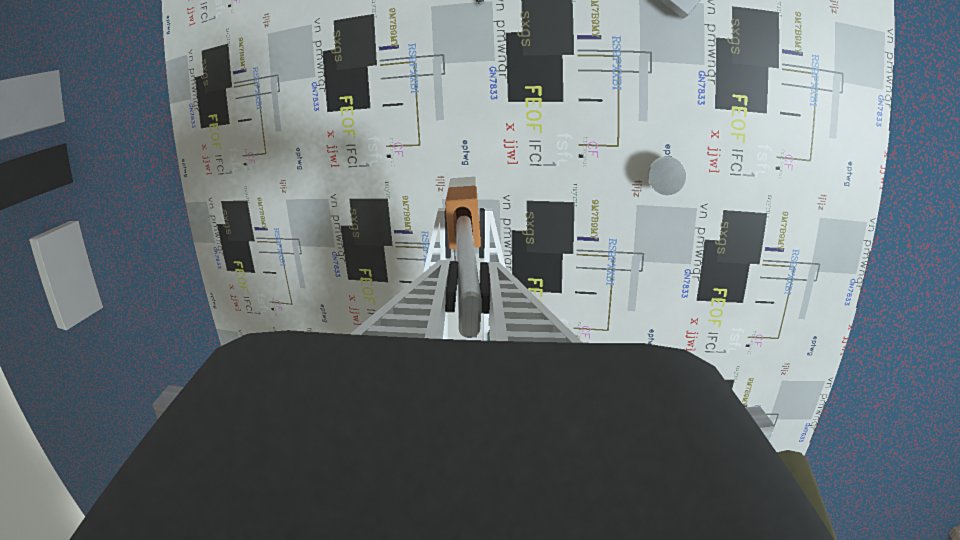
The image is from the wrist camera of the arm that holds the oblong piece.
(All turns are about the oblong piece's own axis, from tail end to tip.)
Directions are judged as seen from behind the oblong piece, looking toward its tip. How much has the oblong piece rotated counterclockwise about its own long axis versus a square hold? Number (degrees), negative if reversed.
0.0
